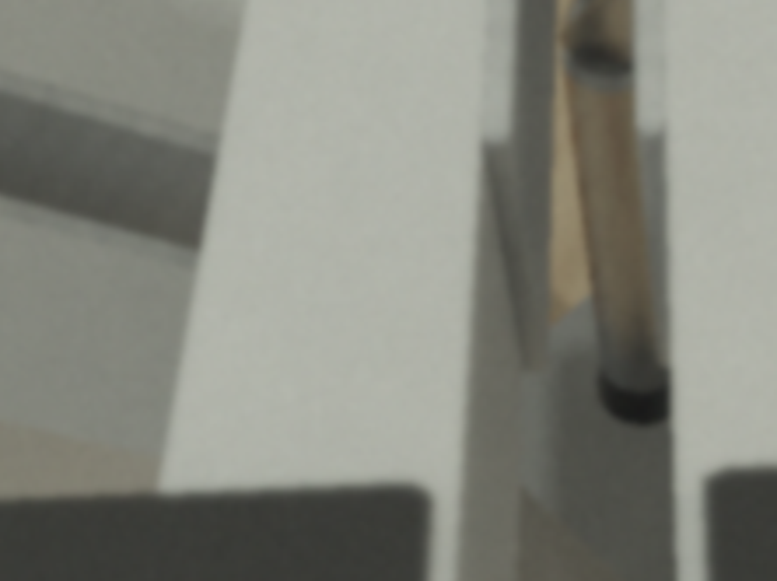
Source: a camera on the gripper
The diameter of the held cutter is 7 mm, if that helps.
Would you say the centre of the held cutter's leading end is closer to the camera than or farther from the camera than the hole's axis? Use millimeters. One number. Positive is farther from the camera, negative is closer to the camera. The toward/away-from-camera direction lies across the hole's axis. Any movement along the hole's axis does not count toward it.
-1

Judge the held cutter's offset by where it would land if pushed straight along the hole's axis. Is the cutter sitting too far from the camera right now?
No

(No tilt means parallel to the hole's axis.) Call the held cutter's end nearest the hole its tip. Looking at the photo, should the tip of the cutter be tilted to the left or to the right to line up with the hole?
To the left.

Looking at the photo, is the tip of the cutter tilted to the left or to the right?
To the right.
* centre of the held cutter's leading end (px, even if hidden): (643, 356)
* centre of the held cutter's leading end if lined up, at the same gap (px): (642, 340)
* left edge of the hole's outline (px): (595, 384)
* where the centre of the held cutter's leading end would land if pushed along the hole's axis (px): (643, 399)
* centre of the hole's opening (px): (642, 383)
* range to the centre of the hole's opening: 16.8 cm
